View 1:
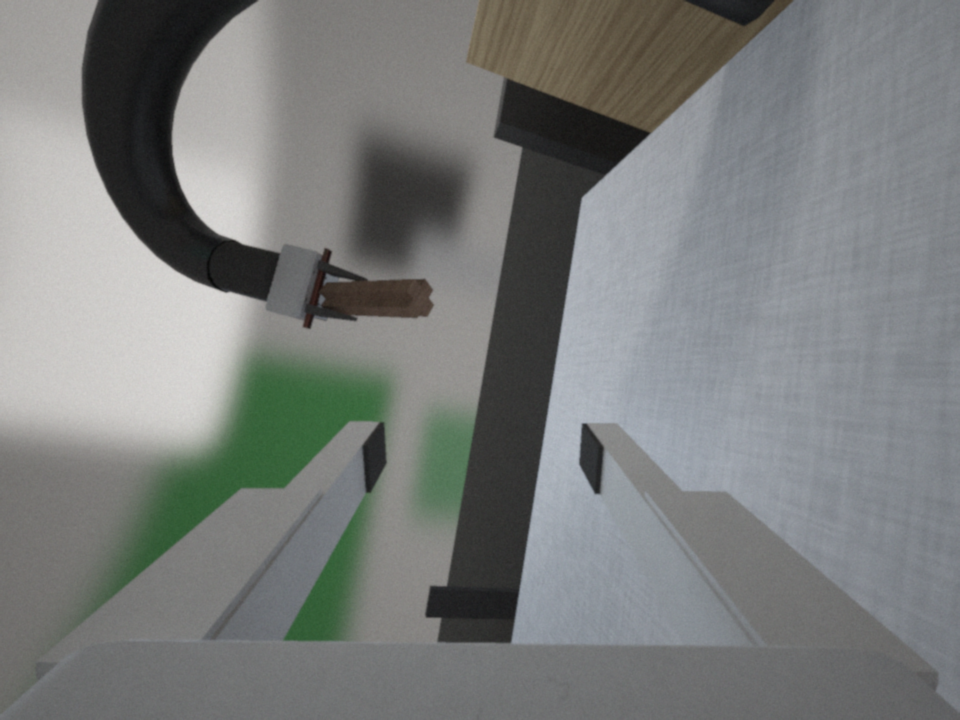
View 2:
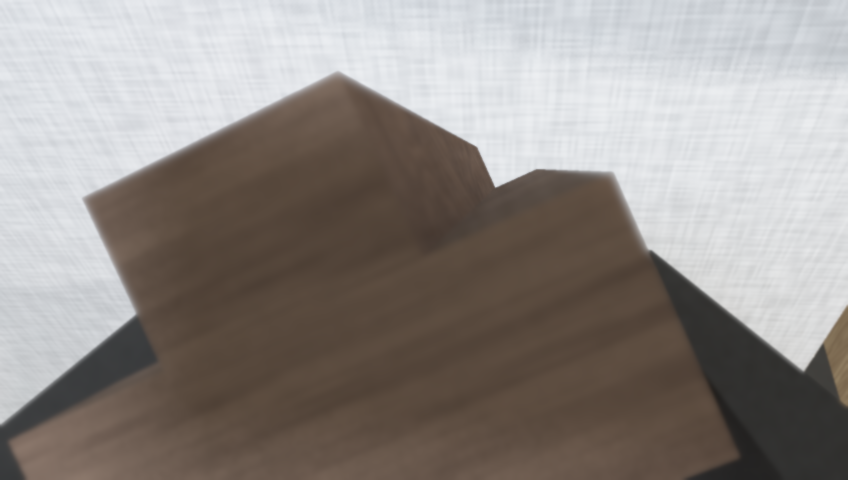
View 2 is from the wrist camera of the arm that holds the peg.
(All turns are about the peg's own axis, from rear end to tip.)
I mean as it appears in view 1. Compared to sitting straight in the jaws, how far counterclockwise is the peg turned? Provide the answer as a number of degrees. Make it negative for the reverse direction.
-24

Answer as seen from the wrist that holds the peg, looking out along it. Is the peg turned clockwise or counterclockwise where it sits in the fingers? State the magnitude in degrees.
24° counterclockwise

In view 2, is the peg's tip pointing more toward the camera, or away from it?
Away
